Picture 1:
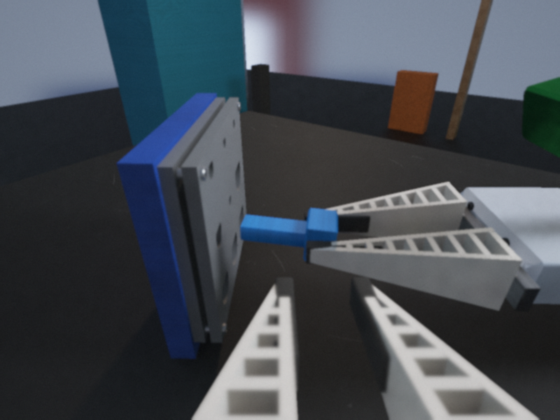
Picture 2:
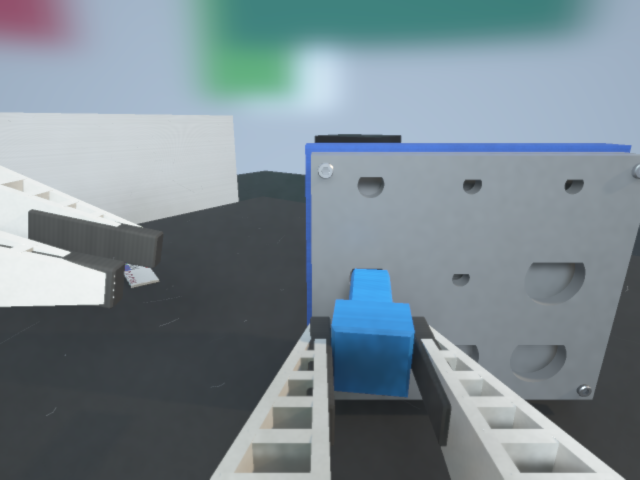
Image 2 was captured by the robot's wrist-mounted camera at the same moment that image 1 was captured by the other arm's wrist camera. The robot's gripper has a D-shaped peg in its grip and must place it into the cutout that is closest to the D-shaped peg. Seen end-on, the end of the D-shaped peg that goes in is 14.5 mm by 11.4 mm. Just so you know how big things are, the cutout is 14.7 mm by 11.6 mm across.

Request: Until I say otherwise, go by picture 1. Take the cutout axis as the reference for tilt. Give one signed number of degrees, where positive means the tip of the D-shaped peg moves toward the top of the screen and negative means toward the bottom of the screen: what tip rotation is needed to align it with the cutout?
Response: -6
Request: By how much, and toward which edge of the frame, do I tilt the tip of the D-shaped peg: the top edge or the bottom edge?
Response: 6° toward the bottom edge
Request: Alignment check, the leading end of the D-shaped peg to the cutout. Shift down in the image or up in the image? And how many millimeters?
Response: 4.3 mm down
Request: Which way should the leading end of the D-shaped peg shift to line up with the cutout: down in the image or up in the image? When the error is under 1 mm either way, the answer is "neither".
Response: Down
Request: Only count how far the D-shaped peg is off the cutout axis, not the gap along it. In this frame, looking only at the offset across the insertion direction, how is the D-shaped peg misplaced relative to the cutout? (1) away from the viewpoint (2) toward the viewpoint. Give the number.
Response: 2
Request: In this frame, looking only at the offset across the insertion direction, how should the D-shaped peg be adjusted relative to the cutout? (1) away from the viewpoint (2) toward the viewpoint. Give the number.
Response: 1
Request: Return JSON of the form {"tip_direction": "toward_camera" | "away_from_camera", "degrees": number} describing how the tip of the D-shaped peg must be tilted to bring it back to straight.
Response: {"tip_direction": "toward_camera", "degrees": 5}
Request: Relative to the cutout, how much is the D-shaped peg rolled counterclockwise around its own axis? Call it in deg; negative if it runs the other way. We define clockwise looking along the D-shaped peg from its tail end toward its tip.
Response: 0
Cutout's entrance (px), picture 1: [219, 234]
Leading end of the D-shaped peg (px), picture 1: [243, 226]
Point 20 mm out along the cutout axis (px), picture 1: [255, 234]
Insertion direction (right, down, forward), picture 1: [-1.00, -0.01, 0.02]
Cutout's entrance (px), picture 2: [367, 278]
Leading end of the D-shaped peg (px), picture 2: [370, 279]
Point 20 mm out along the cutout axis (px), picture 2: [373, 300]
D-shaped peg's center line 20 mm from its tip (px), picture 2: [370, 306]
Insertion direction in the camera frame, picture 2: [0.00, -0.30, 0.95]
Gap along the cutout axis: 13.9 mm
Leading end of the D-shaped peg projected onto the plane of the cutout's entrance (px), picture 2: [366, 265]
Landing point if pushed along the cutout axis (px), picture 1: [217, 226]
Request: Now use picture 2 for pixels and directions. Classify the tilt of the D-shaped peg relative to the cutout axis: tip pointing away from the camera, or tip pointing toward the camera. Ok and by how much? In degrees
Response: 0 degrees
